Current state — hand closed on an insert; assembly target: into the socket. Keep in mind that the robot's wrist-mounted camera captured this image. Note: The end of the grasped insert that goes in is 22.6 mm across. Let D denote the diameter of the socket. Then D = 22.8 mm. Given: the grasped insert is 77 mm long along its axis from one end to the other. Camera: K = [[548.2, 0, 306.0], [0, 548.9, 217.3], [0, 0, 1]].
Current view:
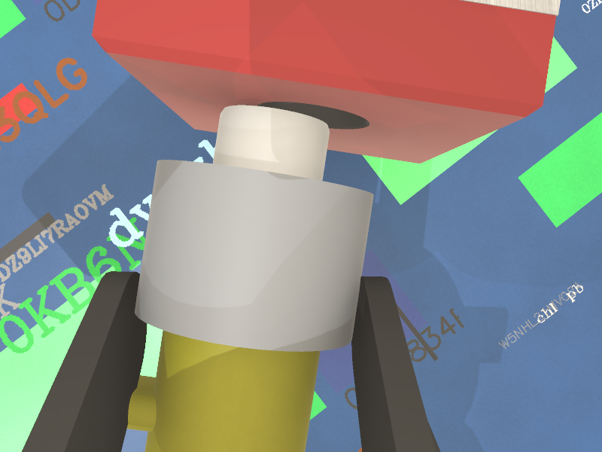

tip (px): (276, 118)
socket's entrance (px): (313, 116)
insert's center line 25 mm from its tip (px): (257, 239)
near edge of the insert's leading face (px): (275, 108)
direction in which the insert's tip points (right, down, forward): [0.15, -0.99, 0.00]
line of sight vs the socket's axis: 79 degrees
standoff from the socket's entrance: 1.9 mm
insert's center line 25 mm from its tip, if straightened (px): (257, 239)
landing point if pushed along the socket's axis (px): (277, 109)
